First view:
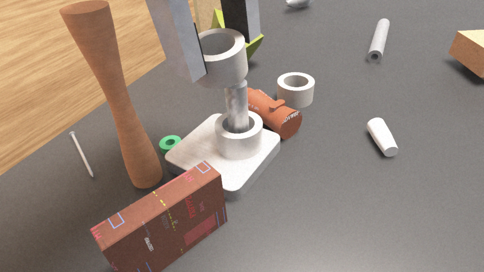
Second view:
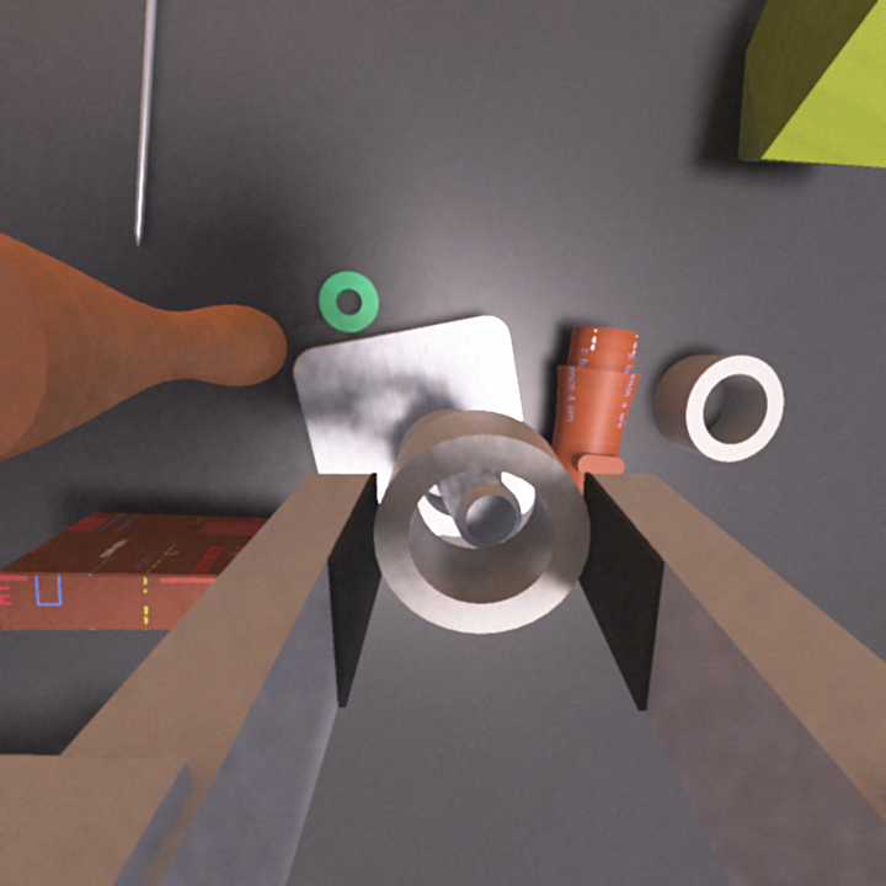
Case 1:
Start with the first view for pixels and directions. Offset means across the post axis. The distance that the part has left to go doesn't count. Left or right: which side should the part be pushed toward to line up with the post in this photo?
right

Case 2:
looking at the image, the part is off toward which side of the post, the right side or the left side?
the left side

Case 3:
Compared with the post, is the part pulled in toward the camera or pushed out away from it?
Pushed out

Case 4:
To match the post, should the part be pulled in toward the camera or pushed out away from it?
Pulled in

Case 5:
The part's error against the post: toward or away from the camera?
Away

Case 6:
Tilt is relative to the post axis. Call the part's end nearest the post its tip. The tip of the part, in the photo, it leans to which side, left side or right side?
right

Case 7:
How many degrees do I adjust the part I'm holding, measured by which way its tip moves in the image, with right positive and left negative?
-4.5°

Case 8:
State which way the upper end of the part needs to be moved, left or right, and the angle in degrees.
Right, 4.5 degrees

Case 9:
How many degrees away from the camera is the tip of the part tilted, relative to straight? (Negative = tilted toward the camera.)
9.4°
